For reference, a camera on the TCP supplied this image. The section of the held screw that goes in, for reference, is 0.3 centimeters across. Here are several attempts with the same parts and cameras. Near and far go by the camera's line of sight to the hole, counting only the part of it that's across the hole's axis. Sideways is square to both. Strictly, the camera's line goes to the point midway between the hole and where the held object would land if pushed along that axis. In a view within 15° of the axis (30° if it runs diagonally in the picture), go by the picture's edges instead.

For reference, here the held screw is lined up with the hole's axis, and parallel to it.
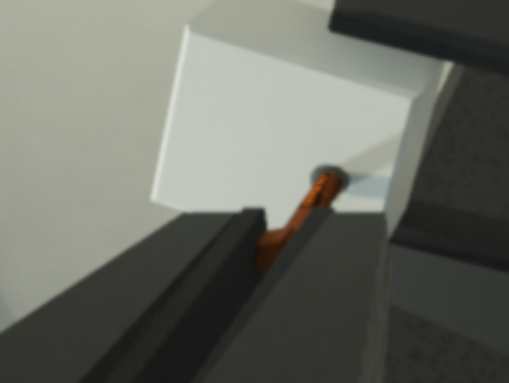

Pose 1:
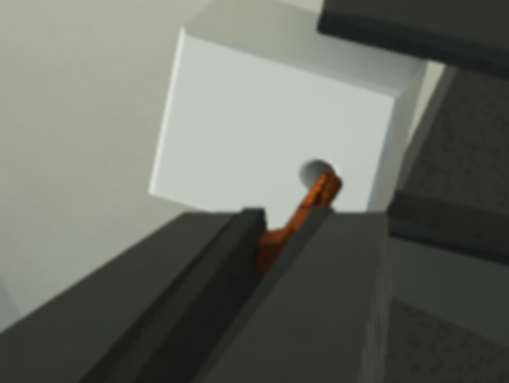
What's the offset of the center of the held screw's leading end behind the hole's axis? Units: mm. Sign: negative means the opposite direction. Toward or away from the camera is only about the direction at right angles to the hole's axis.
-4.8
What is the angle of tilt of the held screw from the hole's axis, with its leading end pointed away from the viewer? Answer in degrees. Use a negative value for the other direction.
0
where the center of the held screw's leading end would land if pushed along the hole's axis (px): (350, 153)

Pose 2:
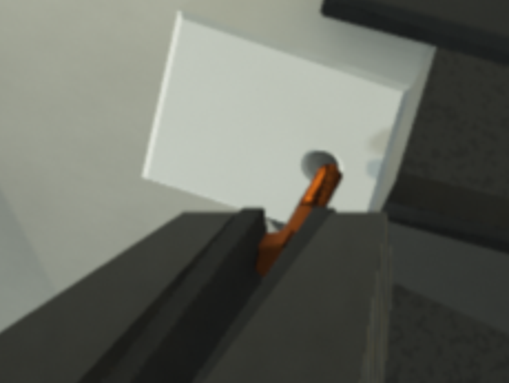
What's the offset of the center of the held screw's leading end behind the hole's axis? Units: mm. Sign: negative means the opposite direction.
-1.4
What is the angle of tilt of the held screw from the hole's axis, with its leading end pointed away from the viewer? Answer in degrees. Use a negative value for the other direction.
0
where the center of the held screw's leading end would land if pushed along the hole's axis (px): (336, 163)

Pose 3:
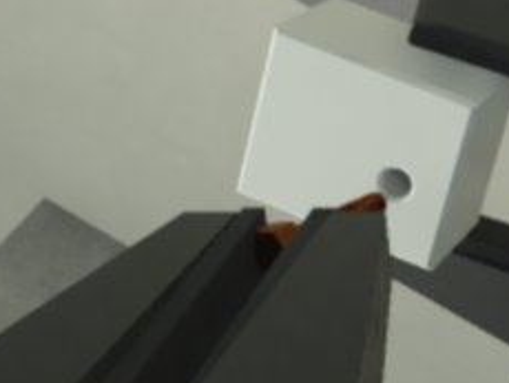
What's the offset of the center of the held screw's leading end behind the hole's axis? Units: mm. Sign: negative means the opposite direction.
-1.7
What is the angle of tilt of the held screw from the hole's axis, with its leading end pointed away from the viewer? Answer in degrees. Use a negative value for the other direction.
-5
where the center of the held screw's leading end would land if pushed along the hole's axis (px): (406, 178)

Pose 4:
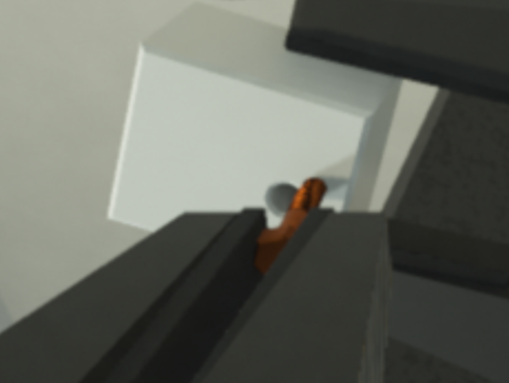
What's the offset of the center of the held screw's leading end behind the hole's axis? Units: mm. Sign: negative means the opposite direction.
-3.5
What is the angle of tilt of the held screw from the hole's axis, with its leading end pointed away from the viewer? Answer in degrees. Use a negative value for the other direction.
6
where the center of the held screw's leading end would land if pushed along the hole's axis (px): (315, 186)

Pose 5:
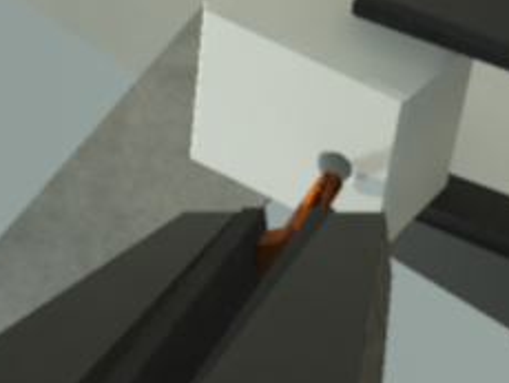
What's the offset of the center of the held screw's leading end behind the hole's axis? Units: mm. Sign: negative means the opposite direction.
0.9
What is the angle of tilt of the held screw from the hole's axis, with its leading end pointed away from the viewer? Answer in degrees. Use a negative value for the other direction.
18
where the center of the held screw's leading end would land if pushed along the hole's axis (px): (336, 177)

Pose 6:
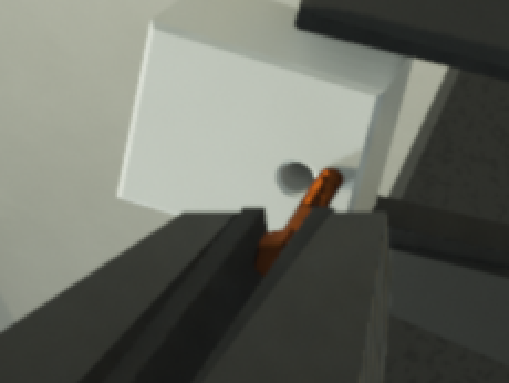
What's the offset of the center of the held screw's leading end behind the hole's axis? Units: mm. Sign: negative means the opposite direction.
-2.8
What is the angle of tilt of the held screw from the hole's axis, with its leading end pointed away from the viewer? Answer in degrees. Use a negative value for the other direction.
-3
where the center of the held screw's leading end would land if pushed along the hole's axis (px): (332, 176)

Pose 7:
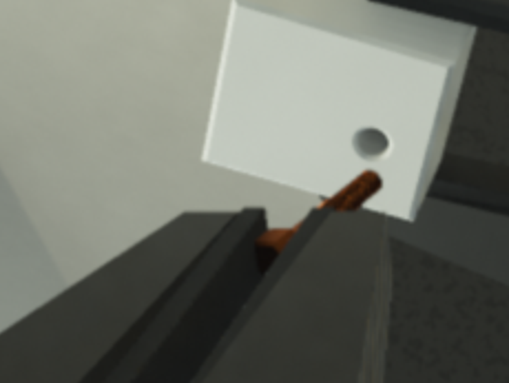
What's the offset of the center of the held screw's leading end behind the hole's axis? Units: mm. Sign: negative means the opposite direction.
-2.3
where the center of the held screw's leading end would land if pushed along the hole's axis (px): (395, 137)
